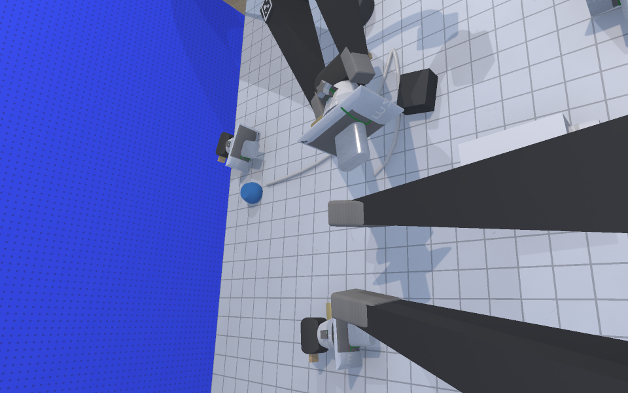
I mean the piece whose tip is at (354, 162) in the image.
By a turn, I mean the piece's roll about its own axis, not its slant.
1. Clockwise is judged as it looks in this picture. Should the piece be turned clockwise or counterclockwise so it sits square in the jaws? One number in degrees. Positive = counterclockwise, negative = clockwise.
14.2
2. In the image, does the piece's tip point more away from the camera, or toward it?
toward
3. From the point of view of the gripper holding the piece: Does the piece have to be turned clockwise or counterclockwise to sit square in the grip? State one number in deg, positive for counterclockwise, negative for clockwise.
-14.2
